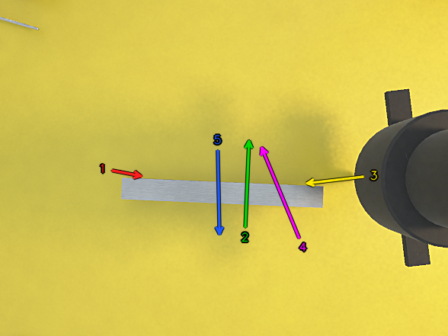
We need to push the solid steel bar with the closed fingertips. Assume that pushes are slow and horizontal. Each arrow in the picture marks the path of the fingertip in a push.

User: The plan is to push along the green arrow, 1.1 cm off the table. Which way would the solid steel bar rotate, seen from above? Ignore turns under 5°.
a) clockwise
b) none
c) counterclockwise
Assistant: c
